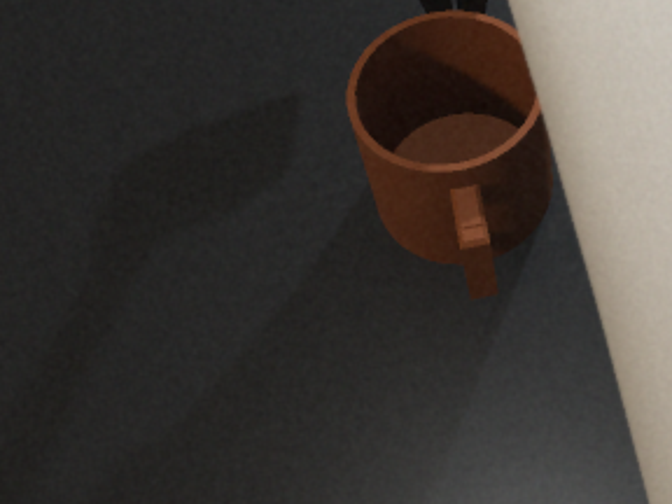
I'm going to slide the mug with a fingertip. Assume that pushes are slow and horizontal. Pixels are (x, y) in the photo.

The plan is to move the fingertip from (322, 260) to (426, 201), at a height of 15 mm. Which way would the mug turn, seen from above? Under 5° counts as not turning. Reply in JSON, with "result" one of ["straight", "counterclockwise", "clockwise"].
{"result": "straight"}
